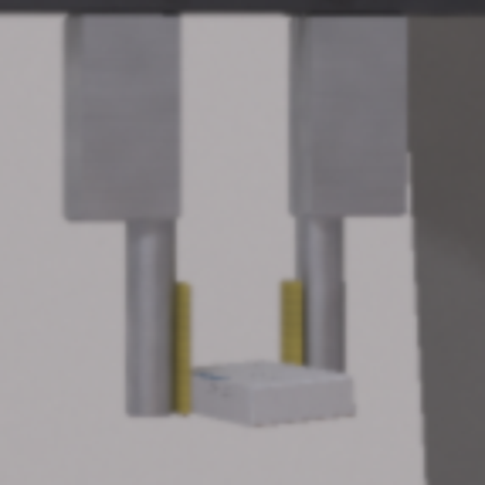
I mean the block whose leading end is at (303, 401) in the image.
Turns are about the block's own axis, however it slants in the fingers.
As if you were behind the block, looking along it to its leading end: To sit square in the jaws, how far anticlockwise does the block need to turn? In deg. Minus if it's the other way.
+4

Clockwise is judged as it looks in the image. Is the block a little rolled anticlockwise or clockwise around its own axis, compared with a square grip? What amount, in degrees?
anticlockwise, 4°
